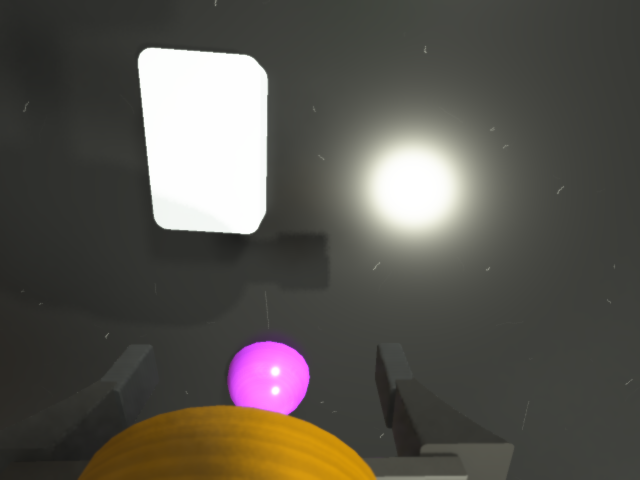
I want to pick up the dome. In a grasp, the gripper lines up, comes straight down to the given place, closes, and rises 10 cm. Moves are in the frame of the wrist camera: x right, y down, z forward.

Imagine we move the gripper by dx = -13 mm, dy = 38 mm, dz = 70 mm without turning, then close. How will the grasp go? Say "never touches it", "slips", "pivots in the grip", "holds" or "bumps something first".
slips

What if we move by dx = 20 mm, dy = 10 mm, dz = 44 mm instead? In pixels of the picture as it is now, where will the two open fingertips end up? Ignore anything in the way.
[233, 351] and [399, 350]

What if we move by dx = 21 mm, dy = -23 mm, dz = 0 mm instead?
[207, 306] and [425, 305]

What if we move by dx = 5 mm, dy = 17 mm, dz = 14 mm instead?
[181, 389] and [380, 387]

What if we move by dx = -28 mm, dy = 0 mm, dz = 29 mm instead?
[129, 341] and [310, 340]
